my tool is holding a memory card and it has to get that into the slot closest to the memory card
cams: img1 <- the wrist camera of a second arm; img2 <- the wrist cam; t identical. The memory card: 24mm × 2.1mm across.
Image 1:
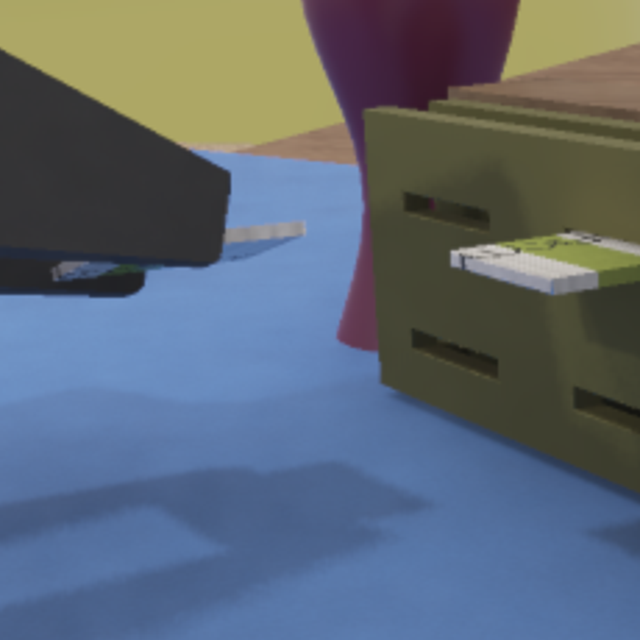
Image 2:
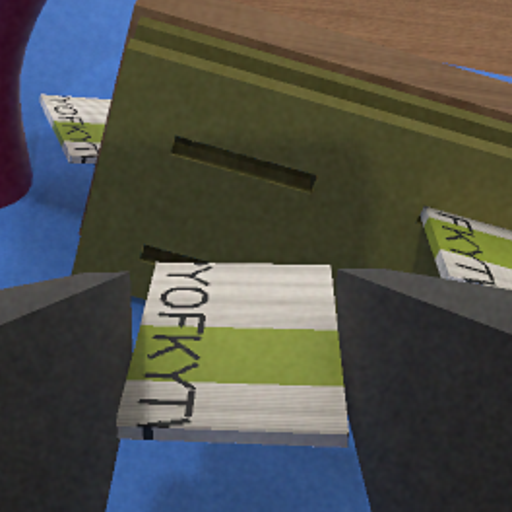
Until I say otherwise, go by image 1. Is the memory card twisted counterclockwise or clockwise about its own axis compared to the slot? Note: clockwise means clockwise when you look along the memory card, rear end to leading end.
Counterclockwise
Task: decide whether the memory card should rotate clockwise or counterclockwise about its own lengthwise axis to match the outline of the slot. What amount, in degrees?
18 degrees clockwise
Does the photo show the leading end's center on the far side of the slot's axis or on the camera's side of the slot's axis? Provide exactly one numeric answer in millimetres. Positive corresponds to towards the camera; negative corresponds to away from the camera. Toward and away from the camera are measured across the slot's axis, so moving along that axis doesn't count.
0.5
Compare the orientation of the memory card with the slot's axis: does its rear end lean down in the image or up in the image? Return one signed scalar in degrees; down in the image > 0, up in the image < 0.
-2
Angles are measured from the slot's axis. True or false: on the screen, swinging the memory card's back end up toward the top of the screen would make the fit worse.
True
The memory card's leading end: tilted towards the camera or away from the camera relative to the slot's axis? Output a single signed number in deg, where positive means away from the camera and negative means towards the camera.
-1
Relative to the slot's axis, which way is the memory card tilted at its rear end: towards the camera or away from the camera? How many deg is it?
1 degree away
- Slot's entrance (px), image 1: (444, 212)
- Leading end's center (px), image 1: (273, 241)
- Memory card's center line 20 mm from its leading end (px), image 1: (151, 254)
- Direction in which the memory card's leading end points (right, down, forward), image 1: [0.94, -0.06, 0.33]
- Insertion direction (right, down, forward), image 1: [0.93, -0.09, 0.35]
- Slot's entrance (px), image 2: (244, 165)
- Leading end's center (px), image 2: (242, 269)
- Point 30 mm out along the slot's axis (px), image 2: (239, 263)
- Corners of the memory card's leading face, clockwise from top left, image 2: (156, 261), (330, 264), (330, 277), (157, 274)
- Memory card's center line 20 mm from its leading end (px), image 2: (236, 362)
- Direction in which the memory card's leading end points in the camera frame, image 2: [0.09, -0.42, 0.90]
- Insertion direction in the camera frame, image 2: [0.07, -0.45, 0.89]
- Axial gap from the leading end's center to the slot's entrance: 30.4 mm
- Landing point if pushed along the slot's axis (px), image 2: (246, 169)
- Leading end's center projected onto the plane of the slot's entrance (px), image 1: (446, 216)
